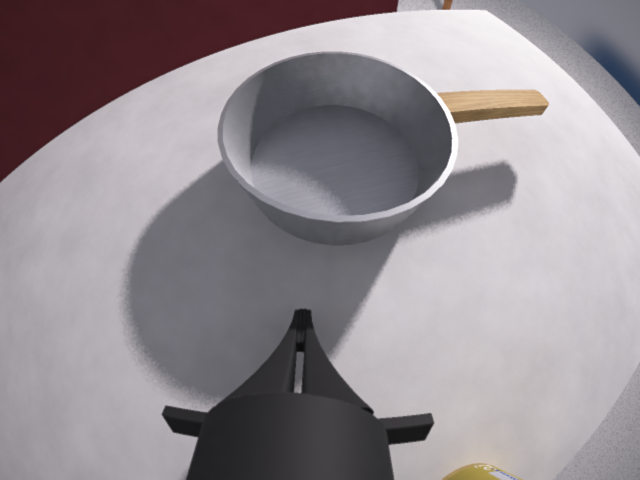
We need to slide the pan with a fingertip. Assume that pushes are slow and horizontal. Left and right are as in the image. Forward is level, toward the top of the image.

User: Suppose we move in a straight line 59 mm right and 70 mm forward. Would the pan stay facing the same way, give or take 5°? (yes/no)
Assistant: no
